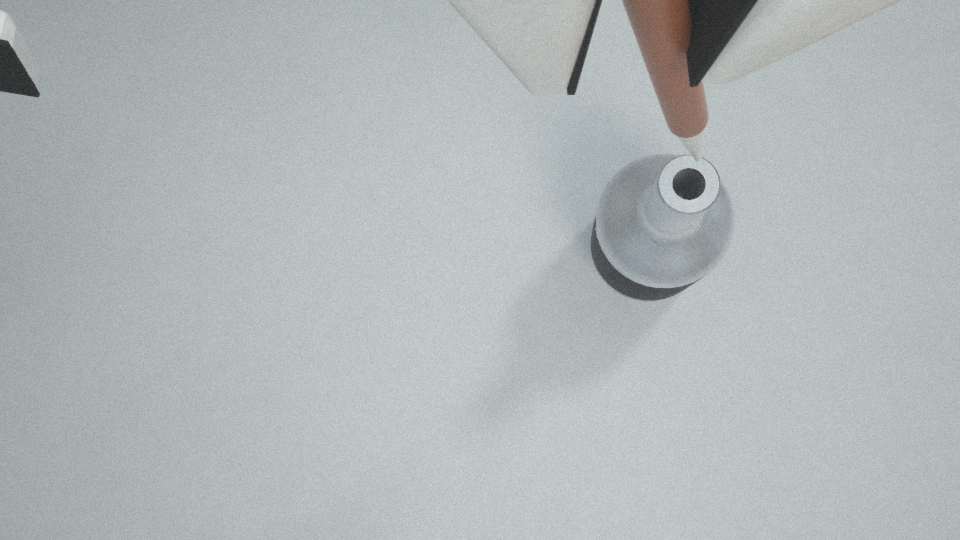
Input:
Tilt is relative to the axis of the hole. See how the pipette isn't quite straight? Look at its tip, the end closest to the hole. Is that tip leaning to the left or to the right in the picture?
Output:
Right
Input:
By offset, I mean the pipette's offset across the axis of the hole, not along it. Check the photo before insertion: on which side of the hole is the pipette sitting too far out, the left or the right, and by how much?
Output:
The left, 2 mm
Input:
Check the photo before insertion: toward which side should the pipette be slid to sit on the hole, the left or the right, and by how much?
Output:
The right, 2 mm
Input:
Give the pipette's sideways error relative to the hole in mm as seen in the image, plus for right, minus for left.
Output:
-2 mm
